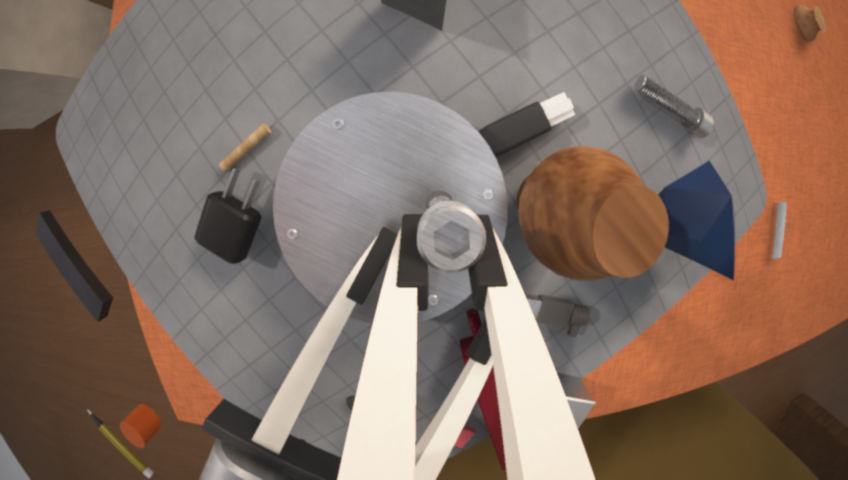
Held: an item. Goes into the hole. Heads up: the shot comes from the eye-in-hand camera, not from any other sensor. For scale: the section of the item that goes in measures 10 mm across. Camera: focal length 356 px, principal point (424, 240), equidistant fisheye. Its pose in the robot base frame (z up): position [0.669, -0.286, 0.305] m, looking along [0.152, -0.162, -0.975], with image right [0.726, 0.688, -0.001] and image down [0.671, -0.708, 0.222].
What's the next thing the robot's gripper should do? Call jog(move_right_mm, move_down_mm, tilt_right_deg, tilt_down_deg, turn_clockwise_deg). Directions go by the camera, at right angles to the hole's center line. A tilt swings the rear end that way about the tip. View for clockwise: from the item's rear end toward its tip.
jog(0.0, -0.2, 0, 0, 0)

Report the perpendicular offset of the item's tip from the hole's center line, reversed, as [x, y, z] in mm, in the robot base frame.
[-0.2, 0.1, 0.0]

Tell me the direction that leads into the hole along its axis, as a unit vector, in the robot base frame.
[0.00, 0.00, -1.00]

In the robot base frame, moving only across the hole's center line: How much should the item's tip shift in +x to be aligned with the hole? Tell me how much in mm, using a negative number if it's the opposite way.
-0.2
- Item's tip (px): (441, 209)
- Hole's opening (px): (439, 204)
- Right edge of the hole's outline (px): (453, 204)
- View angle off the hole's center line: 7.6°
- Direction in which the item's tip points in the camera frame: [0.00, -0.22, 0.98]
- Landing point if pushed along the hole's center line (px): (439, 205)
